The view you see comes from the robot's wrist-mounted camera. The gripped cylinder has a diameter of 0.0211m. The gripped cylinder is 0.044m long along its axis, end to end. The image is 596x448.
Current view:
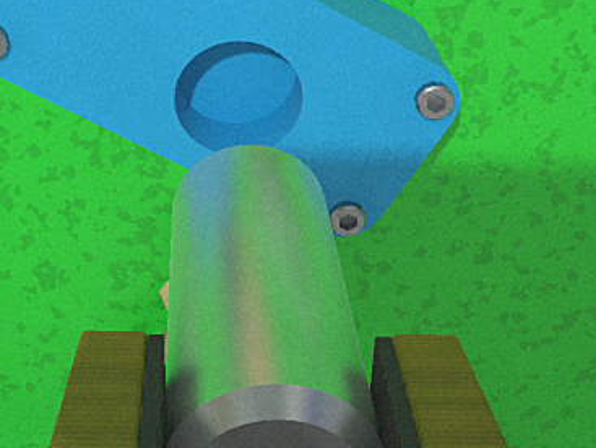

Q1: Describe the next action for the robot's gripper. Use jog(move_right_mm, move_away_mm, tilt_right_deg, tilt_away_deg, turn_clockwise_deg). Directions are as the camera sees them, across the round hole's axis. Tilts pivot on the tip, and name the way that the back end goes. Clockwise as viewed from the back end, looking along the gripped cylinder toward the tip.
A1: jog(-0.2, 0.3, 0, 0, 0)

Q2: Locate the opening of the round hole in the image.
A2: (238, 99)

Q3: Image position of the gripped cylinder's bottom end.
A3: (248, 202)

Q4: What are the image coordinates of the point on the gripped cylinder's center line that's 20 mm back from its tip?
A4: (257, 304)

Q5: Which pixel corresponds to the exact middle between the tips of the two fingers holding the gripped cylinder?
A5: (266, 394)

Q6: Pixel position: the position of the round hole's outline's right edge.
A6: (302, 94)

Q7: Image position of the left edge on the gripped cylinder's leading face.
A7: (187, 207)

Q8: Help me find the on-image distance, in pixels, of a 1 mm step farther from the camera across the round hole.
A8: 5.2

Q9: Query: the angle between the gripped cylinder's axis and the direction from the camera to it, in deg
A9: 35.3

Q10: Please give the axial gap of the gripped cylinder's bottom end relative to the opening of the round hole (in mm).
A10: 30.2

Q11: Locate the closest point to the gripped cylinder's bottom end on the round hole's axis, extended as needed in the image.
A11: (246, 205)

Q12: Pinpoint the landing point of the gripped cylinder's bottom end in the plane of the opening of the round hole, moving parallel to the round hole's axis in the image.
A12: (239, 97)
